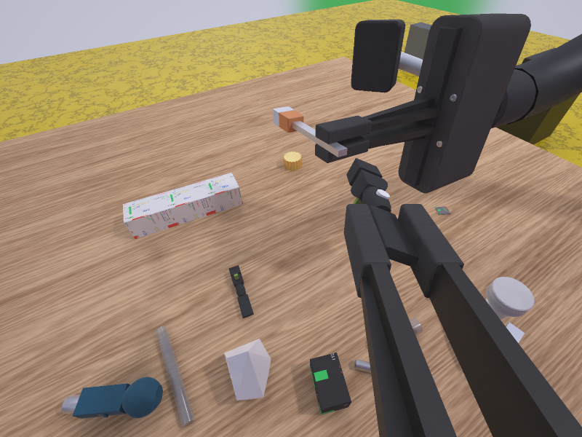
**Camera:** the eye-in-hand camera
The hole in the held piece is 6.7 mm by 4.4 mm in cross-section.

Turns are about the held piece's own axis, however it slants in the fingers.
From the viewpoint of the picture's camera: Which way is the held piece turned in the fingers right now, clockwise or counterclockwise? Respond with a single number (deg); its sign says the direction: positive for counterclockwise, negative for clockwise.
-23

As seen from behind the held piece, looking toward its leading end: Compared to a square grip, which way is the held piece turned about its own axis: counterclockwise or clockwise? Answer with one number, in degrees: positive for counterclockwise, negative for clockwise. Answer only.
-23
